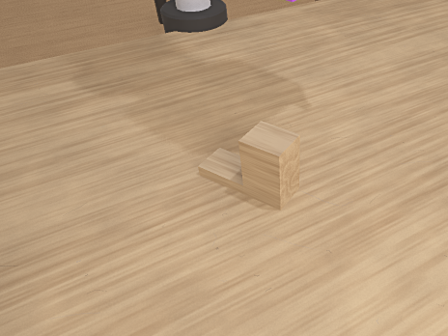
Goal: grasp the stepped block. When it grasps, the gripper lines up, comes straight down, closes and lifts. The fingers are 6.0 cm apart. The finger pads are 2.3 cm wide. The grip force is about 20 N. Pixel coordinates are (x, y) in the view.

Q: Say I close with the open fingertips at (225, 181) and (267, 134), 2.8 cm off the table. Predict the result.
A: It's held firmly, and lifts cleanly.
